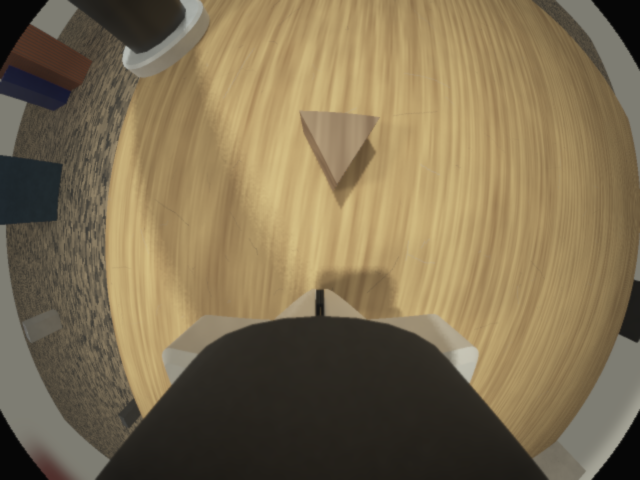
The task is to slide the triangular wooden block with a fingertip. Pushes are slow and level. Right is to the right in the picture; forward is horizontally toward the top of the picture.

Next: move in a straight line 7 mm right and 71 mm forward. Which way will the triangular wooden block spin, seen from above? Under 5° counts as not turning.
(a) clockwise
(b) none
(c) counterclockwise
b

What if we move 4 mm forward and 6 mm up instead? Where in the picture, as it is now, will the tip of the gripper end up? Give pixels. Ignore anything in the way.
[320, 300]

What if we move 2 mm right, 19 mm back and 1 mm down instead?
[323, 328]
